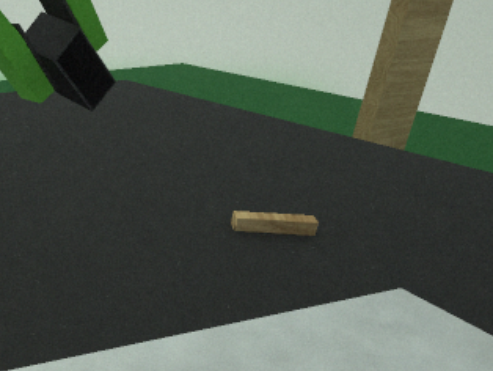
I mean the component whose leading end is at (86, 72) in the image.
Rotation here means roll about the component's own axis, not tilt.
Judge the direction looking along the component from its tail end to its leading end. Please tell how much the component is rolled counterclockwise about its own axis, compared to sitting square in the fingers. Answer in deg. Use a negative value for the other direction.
-11.6

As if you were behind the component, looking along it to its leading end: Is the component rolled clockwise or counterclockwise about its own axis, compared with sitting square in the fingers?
Clockwise

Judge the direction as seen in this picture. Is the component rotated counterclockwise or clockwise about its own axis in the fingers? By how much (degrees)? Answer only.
Counterclockwise, 11.6°

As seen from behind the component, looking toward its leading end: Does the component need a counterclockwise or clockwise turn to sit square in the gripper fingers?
Counterclockwise
